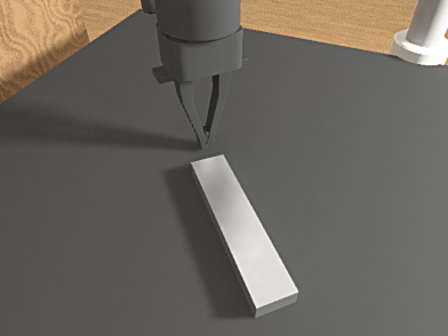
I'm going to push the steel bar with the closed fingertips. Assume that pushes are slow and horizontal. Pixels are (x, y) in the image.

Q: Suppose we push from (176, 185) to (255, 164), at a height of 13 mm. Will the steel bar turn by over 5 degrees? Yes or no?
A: Yes
